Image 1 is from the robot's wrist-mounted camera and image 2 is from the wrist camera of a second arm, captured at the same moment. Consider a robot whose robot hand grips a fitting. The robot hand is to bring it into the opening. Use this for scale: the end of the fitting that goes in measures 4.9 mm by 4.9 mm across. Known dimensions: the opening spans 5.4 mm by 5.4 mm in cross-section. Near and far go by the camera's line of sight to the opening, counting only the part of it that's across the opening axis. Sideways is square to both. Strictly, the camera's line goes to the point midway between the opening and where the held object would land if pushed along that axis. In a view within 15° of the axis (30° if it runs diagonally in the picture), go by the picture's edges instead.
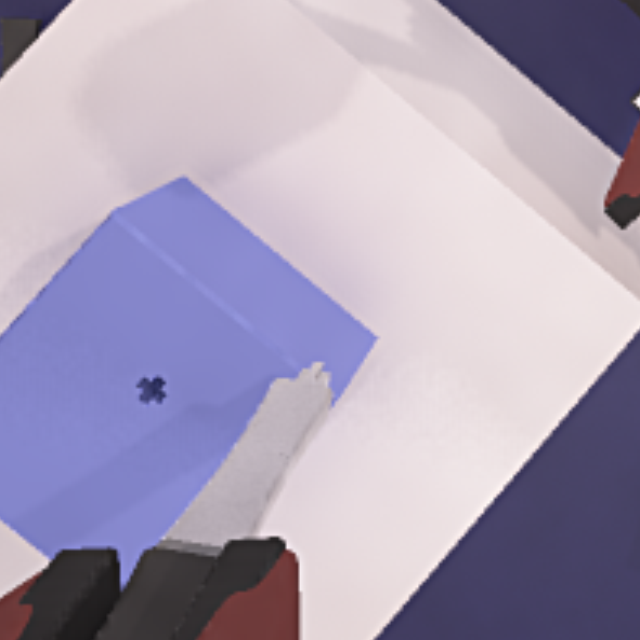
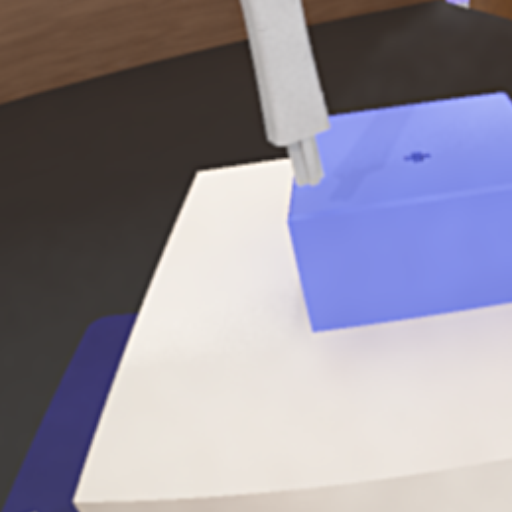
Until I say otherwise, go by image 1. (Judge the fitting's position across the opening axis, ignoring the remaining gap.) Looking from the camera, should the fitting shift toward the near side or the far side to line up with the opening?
Far side
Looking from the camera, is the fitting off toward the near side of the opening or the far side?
Near side
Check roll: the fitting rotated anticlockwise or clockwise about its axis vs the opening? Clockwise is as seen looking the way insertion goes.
anticlockwise
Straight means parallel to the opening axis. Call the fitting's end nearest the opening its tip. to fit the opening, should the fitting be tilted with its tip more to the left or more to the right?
right
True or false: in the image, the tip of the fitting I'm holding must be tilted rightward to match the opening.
True
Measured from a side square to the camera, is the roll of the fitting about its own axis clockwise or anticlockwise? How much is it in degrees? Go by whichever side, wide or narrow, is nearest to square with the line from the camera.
Unclear from this view: probably between 3° clockwise and 26° anticlockwise. I'd look again from closer, or from another side.
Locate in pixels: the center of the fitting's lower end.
[316, 375]
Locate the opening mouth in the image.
[151, 390]
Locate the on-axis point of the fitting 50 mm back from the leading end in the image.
[189, 578]
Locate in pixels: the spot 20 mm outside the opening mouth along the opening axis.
[85, 450]
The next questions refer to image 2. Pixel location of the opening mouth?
[417, 156]
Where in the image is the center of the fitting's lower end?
[310, 180]
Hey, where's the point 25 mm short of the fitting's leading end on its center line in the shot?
[279, 43]
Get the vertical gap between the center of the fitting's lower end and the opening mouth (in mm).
9.6 mm
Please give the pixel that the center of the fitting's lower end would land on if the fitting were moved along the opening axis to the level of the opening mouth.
[319, 228]
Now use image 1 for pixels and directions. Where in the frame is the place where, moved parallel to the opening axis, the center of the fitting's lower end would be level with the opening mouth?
[334, 351]
